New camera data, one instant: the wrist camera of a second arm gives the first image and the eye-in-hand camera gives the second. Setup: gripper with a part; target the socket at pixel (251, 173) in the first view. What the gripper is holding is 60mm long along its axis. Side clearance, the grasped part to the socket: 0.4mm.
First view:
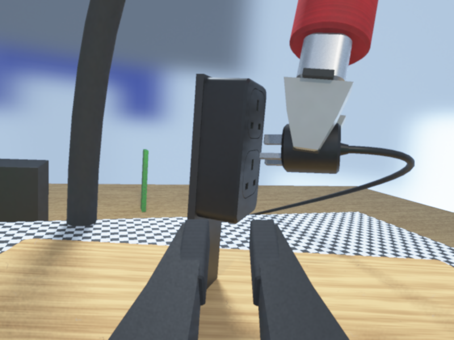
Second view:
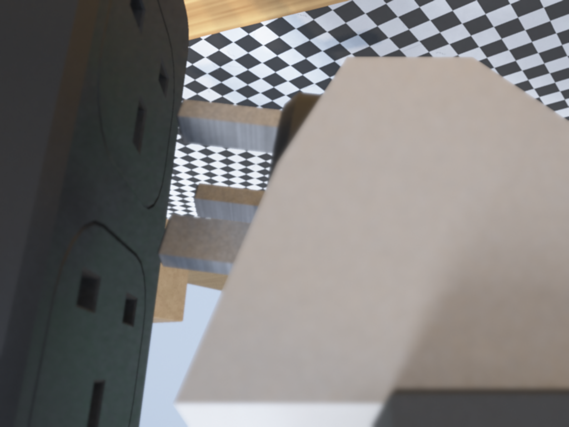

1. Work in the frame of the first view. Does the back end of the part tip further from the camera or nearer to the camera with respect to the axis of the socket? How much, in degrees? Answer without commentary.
Further, 2 degrees

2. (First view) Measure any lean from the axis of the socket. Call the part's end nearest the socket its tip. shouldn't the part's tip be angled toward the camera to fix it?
no

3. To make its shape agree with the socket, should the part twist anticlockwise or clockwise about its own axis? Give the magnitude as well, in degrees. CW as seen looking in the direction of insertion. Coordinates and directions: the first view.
Anticlockwise, 18 degrees

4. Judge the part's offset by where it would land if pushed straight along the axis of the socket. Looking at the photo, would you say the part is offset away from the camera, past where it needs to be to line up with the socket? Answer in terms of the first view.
No

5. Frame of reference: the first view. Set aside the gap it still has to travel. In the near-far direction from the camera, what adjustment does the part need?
Move it farther from the camera.

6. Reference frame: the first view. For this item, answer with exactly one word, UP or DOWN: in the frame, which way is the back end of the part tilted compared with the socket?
UP

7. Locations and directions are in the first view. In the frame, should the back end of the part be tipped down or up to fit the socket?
down
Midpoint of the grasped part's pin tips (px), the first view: (263, 148)
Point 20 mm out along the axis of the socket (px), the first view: (274, 176)
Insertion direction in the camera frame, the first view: [-0.93, -0.12, 0.35]
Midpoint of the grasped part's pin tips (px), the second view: (176, 204)
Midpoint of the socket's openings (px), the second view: (145, 89)
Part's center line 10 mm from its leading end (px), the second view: (232, 211)
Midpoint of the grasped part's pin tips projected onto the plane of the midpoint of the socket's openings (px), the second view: (128, 201)
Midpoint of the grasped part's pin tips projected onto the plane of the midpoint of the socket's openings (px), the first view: (253, 147)
